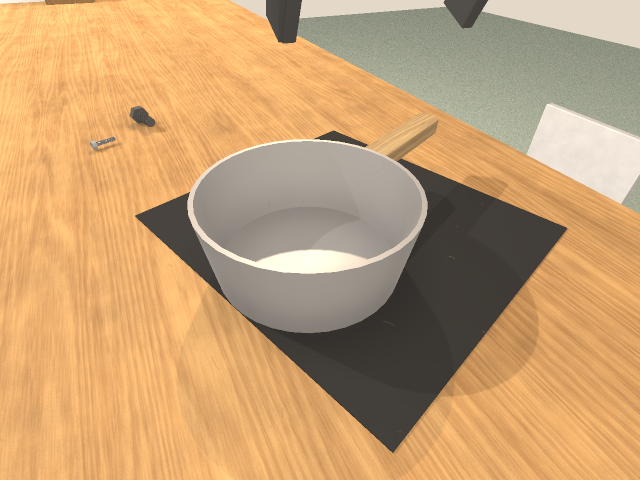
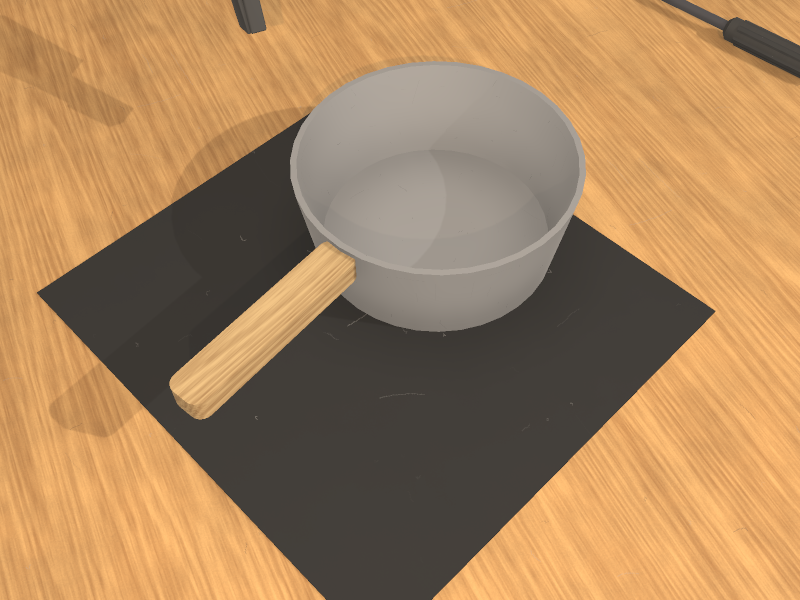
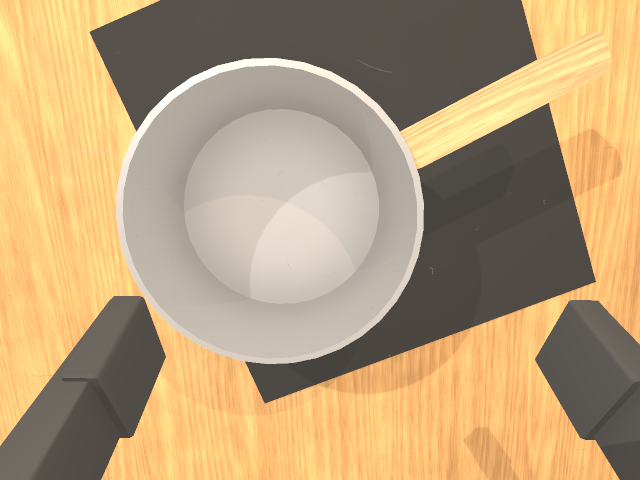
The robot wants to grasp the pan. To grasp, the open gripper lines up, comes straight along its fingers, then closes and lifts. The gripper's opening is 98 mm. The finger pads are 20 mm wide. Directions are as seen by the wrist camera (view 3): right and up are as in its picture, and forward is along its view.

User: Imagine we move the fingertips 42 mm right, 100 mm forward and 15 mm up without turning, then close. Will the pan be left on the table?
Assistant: Yes.
